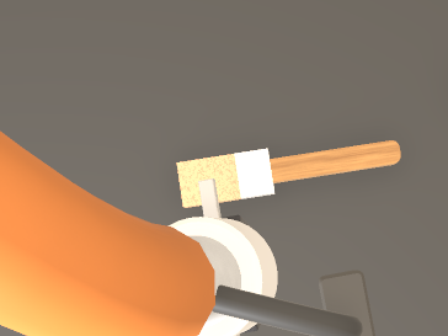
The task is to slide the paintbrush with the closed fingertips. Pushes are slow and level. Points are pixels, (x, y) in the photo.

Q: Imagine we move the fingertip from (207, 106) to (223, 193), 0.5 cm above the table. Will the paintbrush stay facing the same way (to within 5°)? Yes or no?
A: No

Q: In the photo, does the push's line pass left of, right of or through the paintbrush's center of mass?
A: Left of it

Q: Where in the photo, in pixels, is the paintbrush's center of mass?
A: (274, 170)

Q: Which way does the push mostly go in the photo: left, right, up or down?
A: down
